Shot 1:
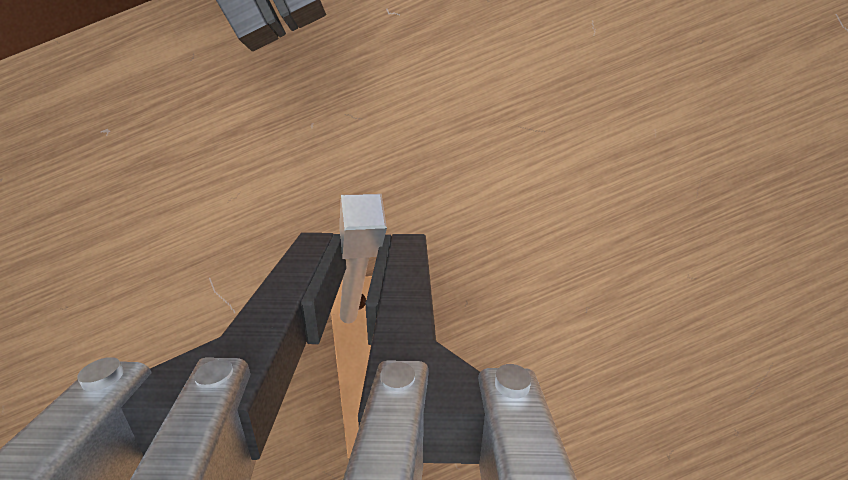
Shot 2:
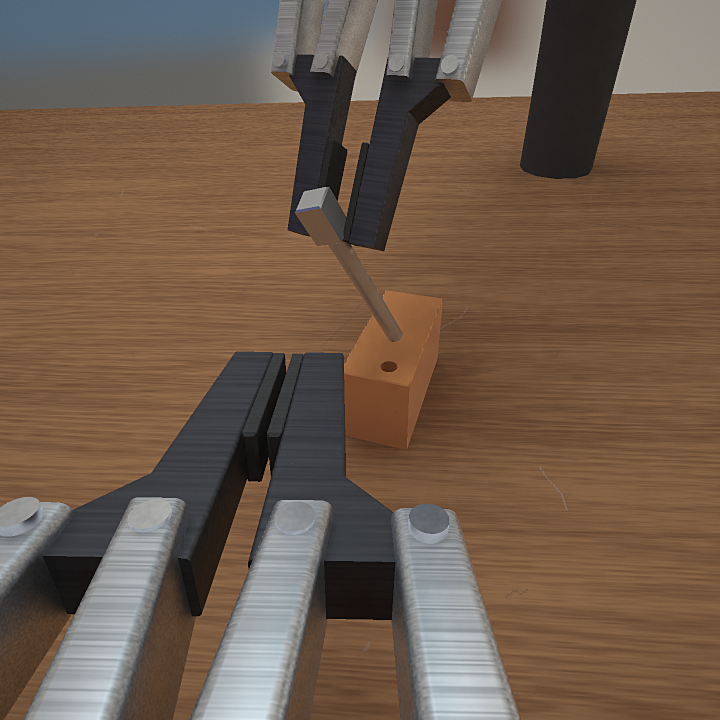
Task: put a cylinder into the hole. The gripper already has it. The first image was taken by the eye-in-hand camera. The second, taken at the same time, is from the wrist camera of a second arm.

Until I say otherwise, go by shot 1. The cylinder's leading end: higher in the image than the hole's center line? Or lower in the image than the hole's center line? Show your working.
Tip at (348, 315), hole at (357, 301)
Gap along the axis ≈ 13.2 mm
Pushed straight in, it lands at (354, 311)
Its miss has a component of 10.8 px toward the bottom of the picture
Scale that way ≈ 2.57 px/mm
Offset = 10.8 / 2.57 = 4.2 mm
=> lower
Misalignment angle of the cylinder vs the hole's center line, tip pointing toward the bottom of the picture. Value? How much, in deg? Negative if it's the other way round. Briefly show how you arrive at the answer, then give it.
Tip at (348, 315)
50 mm back along its center line: (357, 253)
If it were straight, that would be at (307, 336)
The difference has a component of 81.8 px toward the top of the picture
At about 4.11 px/mm, that's 81.8 / 4.11 = 19.9 mm
Its tail end leans asin(19.9 / 50) = 23° that way, so its tip points toward the bottom of the picture
=> 23
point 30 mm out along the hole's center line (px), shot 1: (341, 307)
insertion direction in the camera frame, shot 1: [0.01, 0.09, 1.00]
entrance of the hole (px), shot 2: (388, 366)
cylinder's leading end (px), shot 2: (395, 335)
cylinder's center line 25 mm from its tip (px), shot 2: (371, 297)
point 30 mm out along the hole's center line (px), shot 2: (389, 304)
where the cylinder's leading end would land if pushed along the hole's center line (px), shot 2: (395, 361)
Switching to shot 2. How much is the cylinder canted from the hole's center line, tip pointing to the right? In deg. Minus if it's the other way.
21
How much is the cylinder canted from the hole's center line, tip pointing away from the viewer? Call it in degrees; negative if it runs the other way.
18
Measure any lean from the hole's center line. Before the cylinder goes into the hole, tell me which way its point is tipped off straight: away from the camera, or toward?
Away
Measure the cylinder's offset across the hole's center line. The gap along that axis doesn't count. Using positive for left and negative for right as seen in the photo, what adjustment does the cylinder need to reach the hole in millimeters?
+2.5 mm
